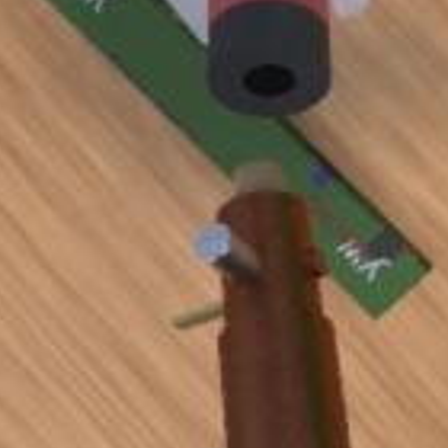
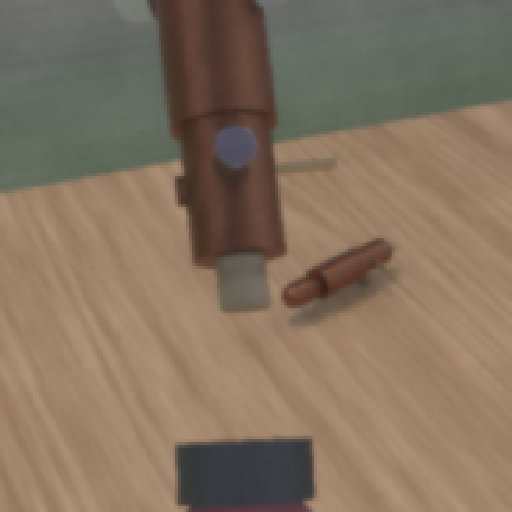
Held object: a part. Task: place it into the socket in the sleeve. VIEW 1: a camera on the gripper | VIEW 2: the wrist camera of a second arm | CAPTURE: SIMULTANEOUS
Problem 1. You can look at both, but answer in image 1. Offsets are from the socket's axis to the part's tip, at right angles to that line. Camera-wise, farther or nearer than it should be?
Nearer
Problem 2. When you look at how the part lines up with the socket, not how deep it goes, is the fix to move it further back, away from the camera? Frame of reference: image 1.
Yes
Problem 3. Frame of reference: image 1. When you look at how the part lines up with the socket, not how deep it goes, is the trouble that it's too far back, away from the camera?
No
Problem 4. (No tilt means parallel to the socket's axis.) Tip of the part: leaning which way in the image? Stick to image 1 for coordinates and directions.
Left
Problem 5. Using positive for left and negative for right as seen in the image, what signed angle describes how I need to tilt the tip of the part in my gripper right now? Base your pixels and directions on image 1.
-5°
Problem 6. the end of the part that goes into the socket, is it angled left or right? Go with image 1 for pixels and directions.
left
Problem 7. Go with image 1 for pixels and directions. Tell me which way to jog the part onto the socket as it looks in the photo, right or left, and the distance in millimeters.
Right, 1.7 millimeters
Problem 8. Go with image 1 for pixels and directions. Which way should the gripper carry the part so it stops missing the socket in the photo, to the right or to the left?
It should carry it to the right.
